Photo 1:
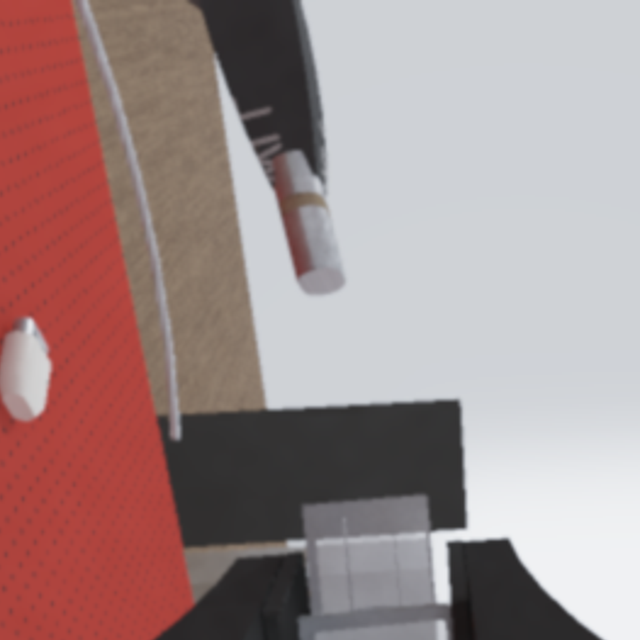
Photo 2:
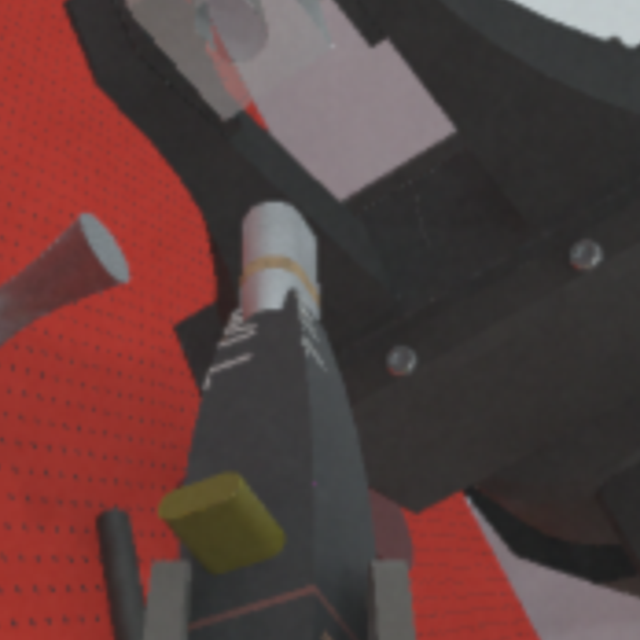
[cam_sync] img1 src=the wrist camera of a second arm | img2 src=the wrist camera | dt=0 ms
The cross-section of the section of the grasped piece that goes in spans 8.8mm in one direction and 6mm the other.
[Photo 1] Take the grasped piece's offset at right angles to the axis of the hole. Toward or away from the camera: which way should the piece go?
Away from the camera
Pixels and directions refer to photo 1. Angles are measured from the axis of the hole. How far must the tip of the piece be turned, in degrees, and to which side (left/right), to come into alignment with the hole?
8.4 degrees, left
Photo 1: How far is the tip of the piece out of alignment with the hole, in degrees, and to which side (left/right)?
8.4 degrees, right
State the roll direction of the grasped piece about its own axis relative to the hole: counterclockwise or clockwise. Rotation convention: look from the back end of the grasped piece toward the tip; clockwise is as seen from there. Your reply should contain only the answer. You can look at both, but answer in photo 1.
clockwise
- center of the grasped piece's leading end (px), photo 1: (322, 282)
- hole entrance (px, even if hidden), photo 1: (367, 514)
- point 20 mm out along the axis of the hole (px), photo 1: (354, 370)
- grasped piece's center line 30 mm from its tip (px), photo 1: (269, 70)
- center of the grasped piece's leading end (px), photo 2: (279, 233)
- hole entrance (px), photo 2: (231, 28)
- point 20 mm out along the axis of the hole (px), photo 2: (250, 118)
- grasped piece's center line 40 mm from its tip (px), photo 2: (280, 545)
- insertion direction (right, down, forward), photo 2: [-0.12, -0.63, 0.77]
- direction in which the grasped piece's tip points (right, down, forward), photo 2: [0.00, -0.70, 0.72]
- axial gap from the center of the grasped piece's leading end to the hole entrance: 29.4 mm
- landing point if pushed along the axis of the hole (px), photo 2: (250, 89)
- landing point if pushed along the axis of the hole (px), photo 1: (342, 504)
